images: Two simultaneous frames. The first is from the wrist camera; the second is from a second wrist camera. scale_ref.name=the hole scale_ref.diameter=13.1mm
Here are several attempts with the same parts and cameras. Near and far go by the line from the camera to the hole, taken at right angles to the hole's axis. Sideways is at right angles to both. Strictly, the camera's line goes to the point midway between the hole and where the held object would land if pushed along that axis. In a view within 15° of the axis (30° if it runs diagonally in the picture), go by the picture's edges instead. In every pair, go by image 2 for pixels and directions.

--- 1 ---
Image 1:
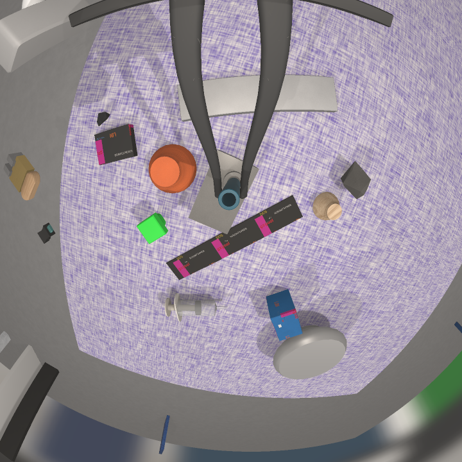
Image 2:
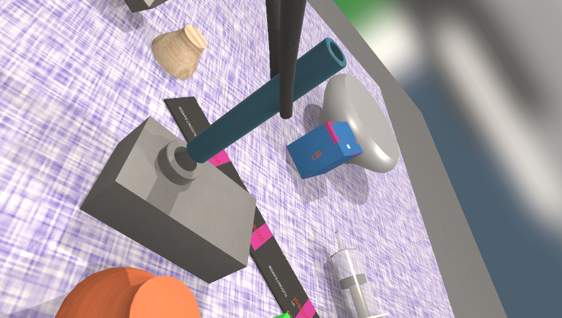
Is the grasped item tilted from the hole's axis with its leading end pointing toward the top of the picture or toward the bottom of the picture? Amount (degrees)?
0 deg

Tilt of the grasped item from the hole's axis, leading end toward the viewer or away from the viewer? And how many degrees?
Away, 4 deg

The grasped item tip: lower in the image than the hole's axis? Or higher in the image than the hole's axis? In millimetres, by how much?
Lower, 0.4 mm

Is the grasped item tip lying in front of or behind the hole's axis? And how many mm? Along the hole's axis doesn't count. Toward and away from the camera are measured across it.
In front, 0.4 mm

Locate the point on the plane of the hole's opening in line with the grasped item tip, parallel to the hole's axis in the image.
(185, 159)

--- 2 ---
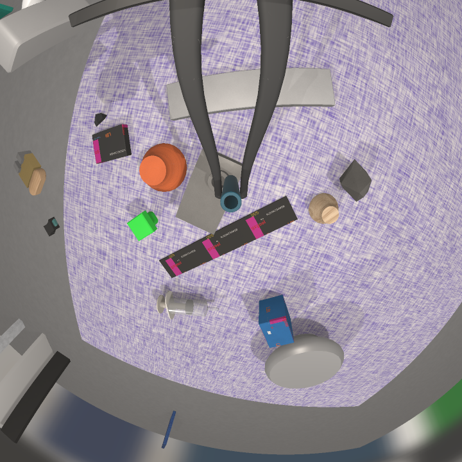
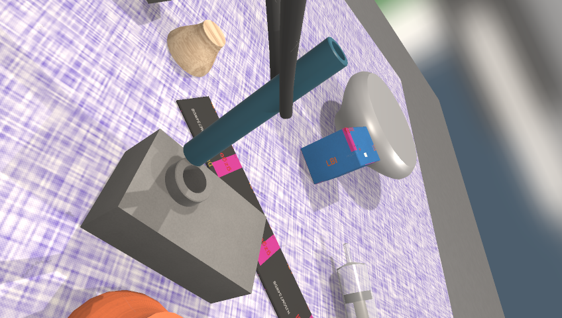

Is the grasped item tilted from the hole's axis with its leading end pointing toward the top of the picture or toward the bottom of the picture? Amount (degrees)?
Down, 5 deg

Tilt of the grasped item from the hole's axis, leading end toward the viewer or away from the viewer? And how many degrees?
Toward, 3 deg

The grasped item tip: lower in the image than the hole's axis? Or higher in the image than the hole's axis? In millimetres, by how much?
Higher, 9.8 mm

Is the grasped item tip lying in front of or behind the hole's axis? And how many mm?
Behind, 6.3 mm

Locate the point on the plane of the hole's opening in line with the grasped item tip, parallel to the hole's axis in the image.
(192, 154)

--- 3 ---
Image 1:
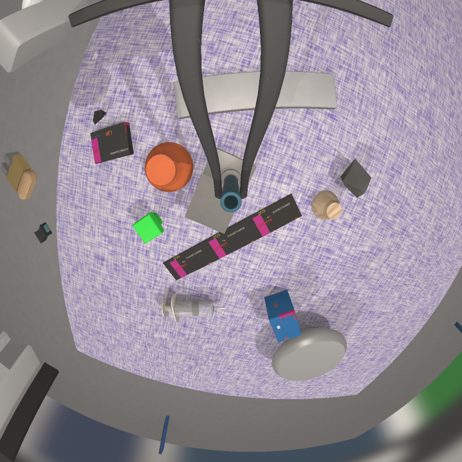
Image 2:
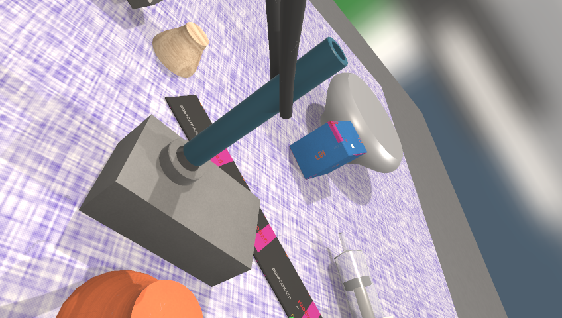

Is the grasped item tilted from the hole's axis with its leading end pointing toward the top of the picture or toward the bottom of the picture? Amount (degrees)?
0 deg

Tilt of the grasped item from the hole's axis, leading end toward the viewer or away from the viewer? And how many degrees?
0 deg

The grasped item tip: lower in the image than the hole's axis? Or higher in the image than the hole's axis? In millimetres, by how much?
0.0 mm

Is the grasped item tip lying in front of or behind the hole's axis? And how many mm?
0.0 mm

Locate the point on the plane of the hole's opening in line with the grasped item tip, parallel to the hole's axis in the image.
(188, 158)

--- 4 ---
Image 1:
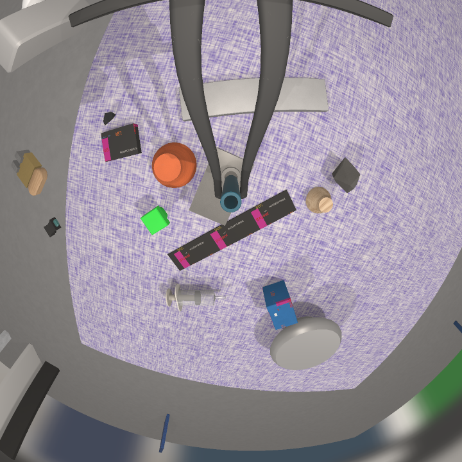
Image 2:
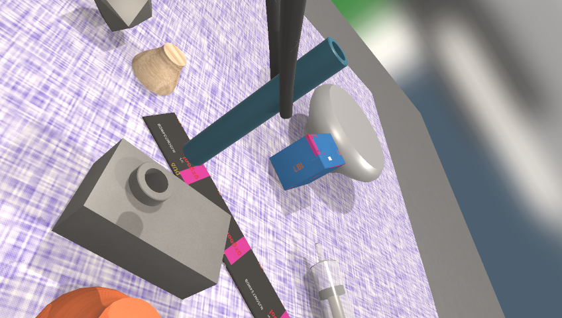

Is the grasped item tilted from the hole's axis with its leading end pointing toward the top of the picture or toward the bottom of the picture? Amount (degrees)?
0 deg

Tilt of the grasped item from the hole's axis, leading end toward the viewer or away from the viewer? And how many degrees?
0 deg

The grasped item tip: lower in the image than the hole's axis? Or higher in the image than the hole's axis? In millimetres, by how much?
Lower, 0.1 mm

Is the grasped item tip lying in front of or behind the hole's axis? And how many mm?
Behind, 0.2 mm

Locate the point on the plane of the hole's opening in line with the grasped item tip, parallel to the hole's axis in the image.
(157, 180)
